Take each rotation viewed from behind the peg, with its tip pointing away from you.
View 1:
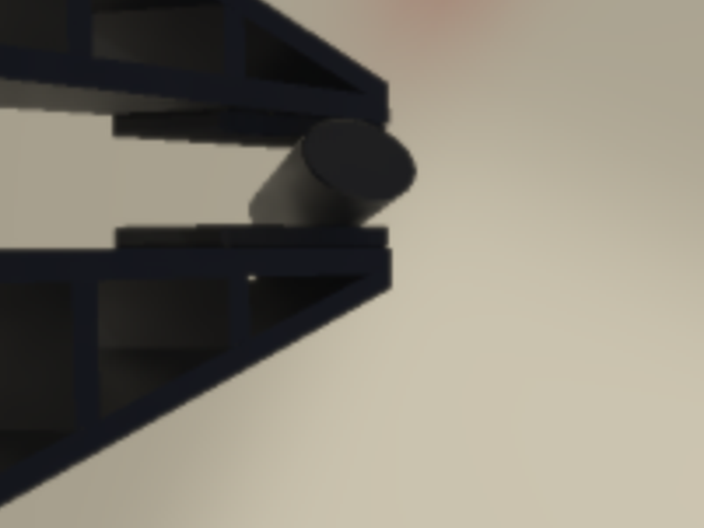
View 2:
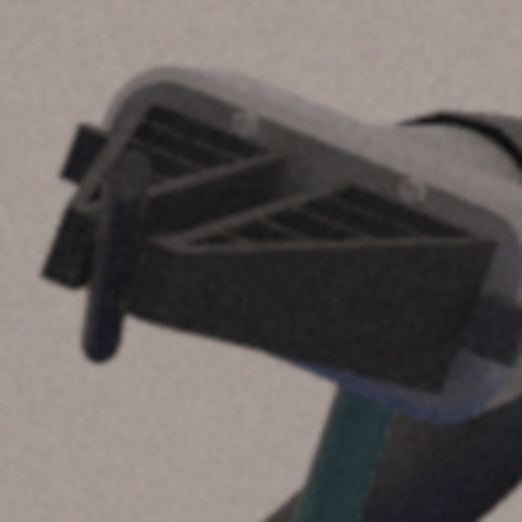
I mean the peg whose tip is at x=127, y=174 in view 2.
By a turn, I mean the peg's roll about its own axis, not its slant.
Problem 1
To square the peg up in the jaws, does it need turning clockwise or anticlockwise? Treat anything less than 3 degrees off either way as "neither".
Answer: Anticlockwise
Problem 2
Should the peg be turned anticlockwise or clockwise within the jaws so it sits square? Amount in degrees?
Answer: Anticlockwise, 20.8 degrees
